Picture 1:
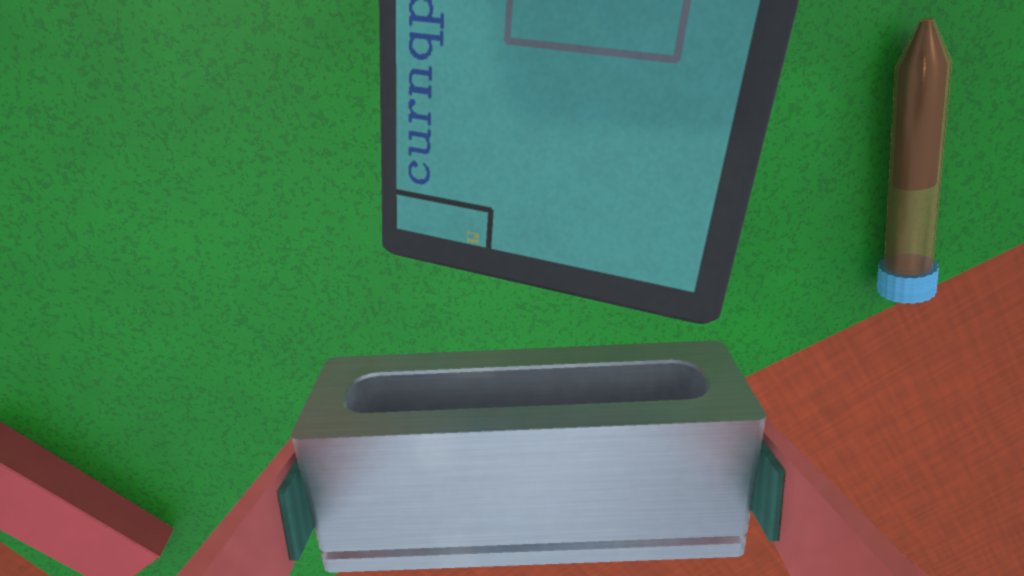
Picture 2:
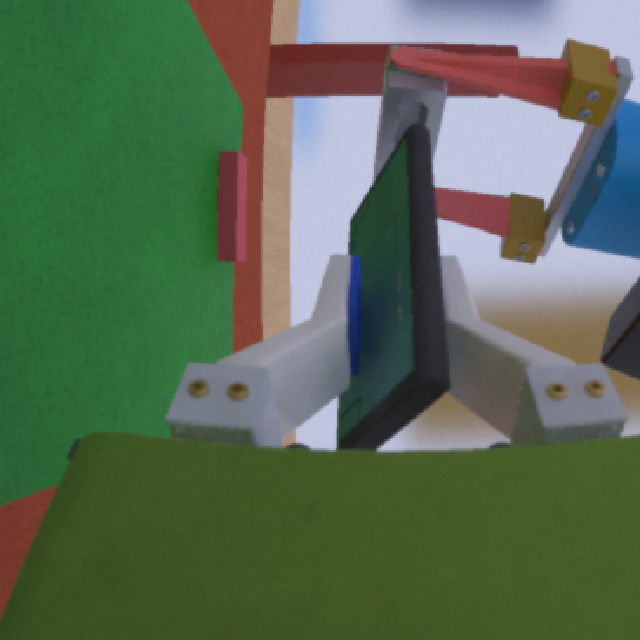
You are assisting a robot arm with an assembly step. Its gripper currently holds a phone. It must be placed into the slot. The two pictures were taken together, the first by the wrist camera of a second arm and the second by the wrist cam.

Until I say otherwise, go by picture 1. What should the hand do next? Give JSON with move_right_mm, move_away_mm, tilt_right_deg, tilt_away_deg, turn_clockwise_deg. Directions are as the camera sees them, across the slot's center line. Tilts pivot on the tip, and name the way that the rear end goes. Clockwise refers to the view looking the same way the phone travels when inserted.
{"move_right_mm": -2.9, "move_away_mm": -7.1, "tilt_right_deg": -7, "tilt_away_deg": 0, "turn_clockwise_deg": -21}

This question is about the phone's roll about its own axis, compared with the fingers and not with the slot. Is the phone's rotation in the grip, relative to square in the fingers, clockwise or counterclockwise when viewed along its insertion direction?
Clockwise

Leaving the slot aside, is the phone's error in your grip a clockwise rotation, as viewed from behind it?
Yes
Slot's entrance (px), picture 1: [525, 385]
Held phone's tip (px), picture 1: [540, 278]
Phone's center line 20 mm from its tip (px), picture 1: [554, 149]
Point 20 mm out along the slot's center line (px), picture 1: [520, 266]
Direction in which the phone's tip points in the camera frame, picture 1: [-0.08, 0.90, 0.43]
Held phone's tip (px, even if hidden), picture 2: [387, 179]
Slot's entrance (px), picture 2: [405, 158]
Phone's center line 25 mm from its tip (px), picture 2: [386, 228]
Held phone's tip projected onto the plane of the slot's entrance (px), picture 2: [387, 151]
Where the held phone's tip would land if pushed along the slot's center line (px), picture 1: [542, 359]

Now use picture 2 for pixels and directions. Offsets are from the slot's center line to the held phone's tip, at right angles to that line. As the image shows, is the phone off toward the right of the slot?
No

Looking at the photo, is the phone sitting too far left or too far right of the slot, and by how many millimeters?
Too far left, 6.8 mm

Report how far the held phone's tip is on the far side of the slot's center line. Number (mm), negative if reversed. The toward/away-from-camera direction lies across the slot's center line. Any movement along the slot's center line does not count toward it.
-3.7
